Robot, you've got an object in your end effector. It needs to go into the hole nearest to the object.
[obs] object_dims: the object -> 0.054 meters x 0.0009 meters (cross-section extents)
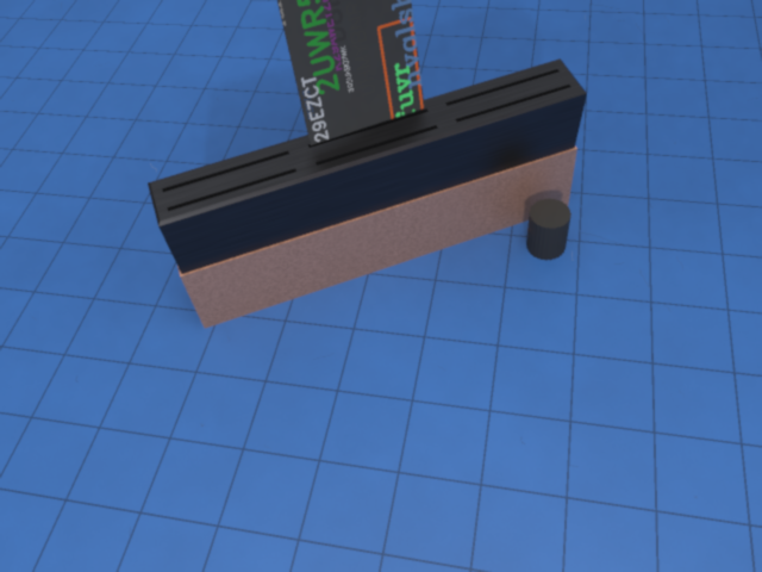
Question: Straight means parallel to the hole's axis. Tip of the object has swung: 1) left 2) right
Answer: 2
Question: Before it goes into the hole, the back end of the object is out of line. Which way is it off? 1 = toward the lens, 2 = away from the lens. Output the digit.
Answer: 2
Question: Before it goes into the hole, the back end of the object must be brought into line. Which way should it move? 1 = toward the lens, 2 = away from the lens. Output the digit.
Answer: 1
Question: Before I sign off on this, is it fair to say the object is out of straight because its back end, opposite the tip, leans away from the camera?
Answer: Yes
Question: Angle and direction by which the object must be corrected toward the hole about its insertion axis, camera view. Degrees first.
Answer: 5° clockwise
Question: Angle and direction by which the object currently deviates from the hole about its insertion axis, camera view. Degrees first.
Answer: 5° counterclockwise
